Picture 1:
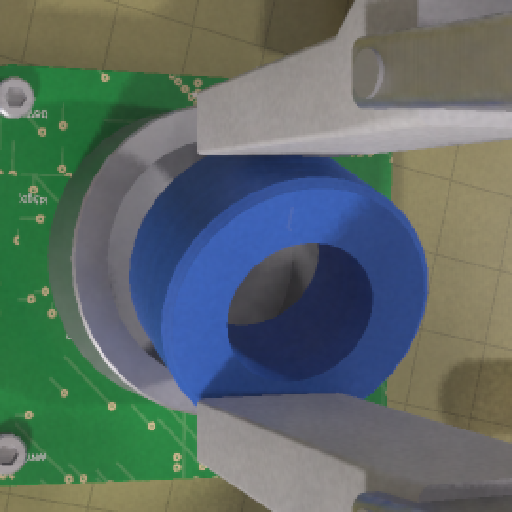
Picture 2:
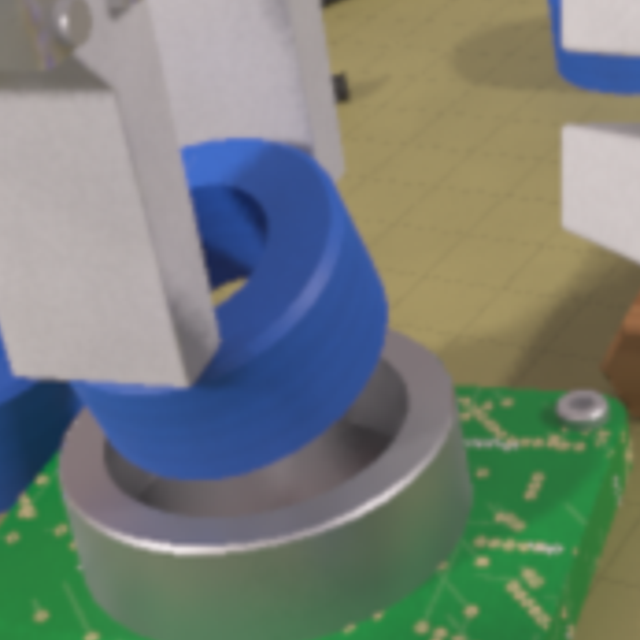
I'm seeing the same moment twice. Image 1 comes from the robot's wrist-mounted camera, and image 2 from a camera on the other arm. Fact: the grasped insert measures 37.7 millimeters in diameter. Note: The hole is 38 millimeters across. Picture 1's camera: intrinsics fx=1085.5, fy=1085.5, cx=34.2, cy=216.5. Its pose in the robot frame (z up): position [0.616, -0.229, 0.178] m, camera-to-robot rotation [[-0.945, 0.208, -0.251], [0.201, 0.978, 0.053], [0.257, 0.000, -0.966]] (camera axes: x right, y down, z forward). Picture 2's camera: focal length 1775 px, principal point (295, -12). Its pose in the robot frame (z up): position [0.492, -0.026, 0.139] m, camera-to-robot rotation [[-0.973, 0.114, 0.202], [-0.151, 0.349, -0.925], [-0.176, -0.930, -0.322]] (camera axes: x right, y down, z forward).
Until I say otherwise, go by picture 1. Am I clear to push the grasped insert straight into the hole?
Not yet. Tilt the grasped insert's tail end 21.2 deg toward the top of the picture, pivoting on its leading end. Then slide it straight in.
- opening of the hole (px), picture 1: (222, 260)
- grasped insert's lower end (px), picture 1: (252, 262)
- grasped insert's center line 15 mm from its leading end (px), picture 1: (293, 306)
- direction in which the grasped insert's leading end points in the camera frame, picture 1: [-0.18, -0.36, 0.92]
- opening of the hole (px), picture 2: (255, 420)
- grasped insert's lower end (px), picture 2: (239, 344)
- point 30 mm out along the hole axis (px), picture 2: (208, 199)
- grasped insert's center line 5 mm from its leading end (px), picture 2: (224, 318)
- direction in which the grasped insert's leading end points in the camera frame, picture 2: [0.34, 0.73, 0.59]
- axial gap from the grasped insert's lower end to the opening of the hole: 10.6 mm
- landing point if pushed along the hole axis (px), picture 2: (255, 420)
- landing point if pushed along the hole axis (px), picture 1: (222, 260)
